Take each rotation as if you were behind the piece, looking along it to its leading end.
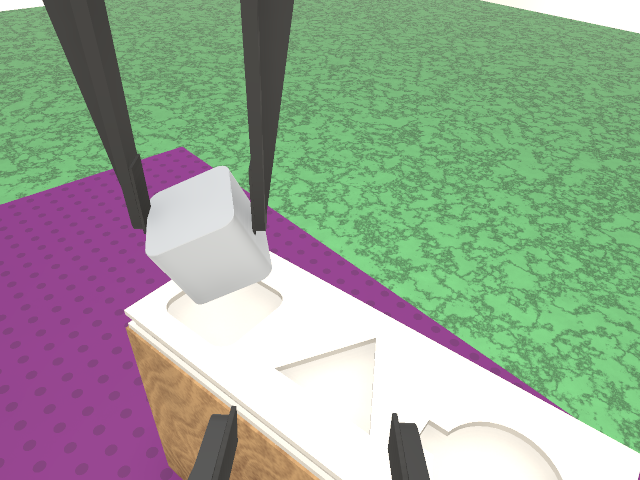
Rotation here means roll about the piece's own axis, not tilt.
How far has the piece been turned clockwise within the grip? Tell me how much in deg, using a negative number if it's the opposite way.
-11.9
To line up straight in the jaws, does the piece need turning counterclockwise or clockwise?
clockwise
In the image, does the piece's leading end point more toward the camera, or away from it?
away
